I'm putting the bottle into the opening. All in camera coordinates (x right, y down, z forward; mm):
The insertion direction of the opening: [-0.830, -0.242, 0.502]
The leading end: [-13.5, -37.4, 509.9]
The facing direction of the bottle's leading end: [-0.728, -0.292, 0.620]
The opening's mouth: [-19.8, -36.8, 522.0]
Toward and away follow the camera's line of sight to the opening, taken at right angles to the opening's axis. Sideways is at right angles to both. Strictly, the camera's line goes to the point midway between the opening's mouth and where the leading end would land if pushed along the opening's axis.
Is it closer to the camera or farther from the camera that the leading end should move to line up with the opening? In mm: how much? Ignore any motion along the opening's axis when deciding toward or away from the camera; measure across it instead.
Farther, 7.3 mm
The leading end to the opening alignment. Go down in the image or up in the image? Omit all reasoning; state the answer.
Down
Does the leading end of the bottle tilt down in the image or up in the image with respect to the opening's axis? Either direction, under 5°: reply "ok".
ok
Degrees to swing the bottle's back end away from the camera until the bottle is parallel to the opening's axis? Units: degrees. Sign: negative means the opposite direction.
8.6
